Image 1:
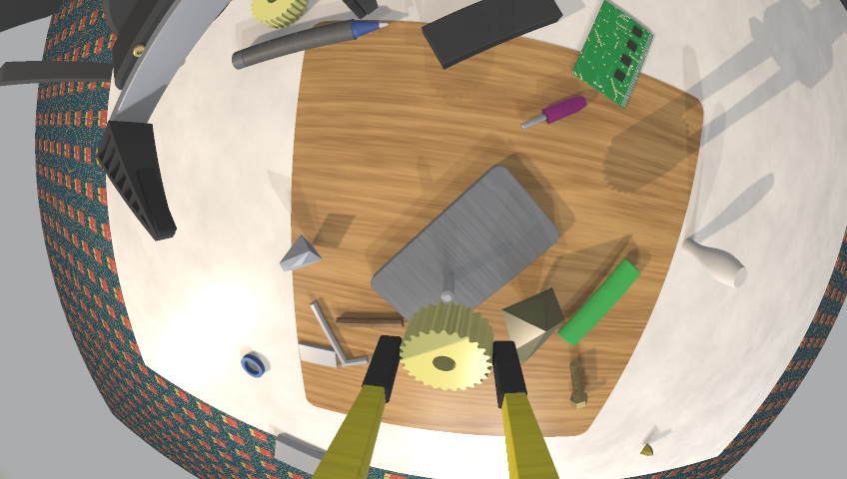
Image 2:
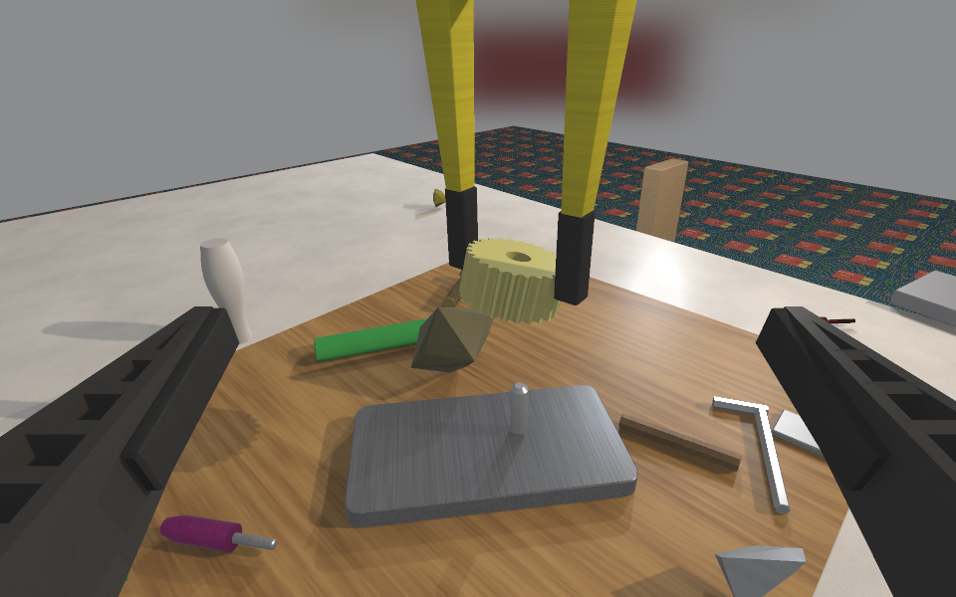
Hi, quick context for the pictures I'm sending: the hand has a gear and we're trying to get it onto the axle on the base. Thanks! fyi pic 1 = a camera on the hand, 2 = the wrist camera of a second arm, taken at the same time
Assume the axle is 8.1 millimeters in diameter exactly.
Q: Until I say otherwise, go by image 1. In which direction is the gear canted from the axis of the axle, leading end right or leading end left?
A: Right
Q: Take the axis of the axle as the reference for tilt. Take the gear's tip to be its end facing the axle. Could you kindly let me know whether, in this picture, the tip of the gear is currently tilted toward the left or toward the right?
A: The tip is tilted toward the right.
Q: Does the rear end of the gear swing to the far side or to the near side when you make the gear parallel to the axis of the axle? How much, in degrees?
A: Near side, 9°
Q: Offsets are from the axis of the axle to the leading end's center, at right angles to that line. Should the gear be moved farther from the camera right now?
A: Yes
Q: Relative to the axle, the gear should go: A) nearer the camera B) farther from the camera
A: B
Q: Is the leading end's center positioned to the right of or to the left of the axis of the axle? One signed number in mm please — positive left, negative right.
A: -2.7
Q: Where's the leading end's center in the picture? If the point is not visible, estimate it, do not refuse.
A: (450, 334)
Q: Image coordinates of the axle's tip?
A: (447, 298)
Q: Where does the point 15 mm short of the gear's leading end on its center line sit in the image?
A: (445, 357)
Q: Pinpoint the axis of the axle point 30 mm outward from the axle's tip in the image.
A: (445, 324)
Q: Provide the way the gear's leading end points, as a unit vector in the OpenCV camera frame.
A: [0.19, -0.43, 0.88]
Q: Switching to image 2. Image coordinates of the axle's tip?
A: (519, 385)
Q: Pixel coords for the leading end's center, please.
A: (508, 299)
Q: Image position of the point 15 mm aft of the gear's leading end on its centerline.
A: (516, 265)
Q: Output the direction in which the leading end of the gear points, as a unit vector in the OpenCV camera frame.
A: [-0.17, 0.89, 0.42]
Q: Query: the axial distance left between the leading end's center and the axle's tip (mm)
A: 46.3 mm
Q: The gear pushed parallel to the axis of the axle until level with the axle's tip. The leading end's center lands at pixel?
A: (507, 389)
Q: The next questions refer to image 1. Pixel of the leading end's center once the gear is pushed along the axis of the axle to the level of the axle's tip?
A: (452, 290)
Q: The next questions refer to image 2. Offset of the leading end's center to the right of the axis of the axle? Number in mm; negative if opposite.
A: -5.3
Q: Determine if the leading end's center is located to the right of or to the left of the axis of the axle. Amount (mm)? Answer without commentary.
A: Left, 5.3 mm
